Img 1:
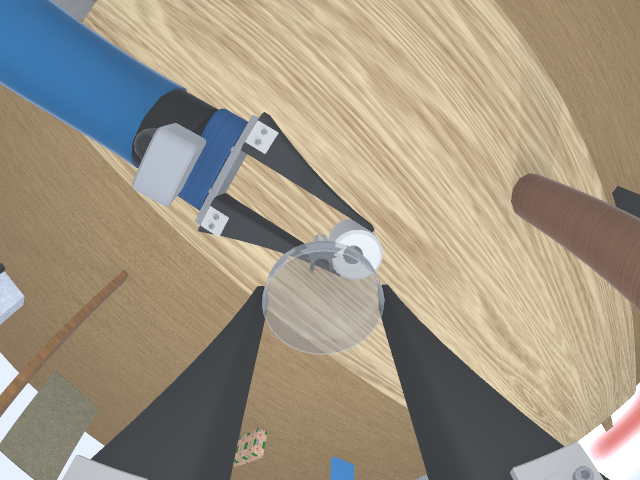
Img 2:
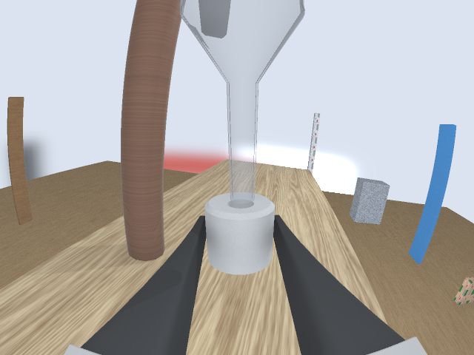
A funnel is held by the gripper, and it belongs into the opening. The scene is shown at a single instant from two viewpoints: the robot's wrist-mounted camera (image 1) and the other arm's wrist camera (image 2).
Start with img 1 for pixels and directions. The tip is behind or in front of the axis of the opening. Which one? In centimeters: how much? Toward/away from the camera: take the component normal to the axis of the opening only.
In front, 1.85 cm
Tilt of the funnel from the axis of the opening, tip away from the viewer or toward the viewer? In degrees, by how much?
0°
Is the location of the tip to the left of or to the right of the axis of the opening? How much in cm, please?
Left, 1.95 cm
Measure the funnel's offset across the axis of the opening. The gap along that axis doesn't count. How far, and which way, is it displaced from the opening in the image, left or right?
19.5 mm left
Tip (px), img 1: (320, 240)
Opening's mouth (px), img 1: (353, 254)
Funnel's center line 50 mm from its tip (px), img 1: (321, 272)
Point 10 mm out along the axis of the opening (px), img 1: (354, 260)
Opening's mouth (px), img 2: (240, 203)
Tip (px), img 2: (242, 199)
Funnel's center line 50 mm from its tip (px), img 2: (242, 69)
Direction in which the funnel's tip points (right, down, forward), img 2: [0.00, 0.97, 0.23]
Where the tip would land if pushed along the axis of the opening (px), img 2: (242, 226)
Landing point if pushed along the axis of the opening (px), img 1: (320, 235)
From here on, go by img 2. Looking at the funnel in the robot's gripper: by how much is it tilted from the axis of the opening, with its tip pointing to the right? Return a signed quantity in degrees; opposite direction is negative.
0
